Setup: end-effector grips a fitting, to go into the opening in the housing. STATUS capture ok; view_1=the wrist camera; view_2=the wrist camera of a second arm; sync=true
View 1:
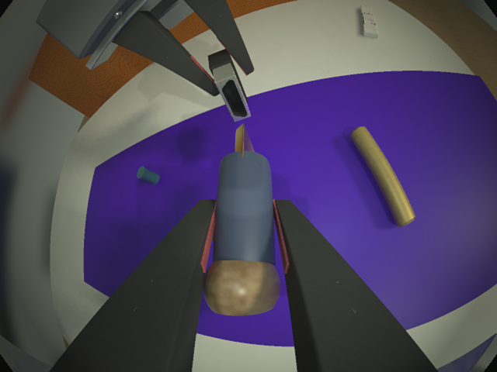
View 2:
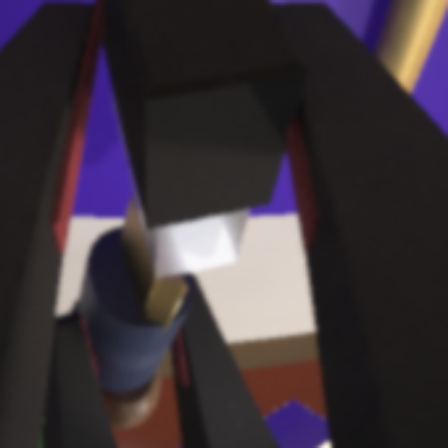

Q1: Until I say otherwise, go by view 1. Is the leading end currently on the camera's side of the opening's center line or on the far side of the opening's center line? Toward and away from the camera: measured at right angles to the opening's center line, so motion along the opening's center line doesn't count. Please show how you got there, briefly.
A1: View 1: leading end at (246, 142), opening at (234, 100)
View 2: leading end at (155, 232), opening at (168, 175)
Let g be the gap along the axis, d the offset away from view 1's camera, and s the offset to the right in view 1
s ≈ 0.2 mm
In view 1 it looks 20.6 mm out along the axis: 0.59 g + 0.81 d = 20.6
In view 2 it looks 10.9 mm out along the axis: 0.54 g - 0.78 d - 0.32 s = 10.9
Solving: g = 27.8 mm, d = 5.2 mm
Answer: far side
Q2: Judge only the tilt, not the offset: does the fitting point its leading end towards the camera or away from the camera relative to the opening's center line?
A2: away
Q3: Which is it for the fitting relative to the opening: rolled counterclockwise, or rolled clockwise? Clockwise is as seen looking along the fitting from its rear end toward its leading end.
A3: clockwise
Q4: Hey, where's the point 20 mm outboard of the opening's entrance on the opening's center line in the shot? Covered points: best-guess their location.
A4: (240, 123)
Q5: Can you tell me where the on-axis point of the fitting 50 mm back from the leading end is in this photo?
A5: (245, 248)
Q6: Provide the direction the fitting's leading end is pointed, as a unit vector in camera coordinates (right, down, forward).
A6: [0.00, -0.88, 0.48]
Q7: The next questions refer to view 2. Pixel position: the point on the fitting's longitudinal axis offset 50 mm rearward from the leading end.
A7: (117, 337)
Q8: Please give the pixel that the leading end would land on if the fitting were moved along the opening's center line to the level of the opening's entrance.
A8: (157, 148)
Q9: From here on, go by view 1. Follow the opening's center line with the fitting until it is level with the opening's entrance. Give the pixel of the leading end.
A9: (236, 107)
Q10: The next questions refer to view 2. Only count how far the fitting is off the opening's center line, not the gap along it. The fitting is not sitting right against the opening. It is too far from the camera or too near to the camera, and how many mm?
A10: Too far from the camera, by 4.9 mm.
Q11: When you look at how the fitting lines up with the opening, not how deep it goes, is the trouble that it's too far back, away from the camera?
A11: Yes
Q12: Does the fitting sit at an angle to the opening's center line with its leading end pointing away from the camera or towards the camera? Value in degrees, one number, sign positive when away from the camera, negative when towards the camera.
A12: +7
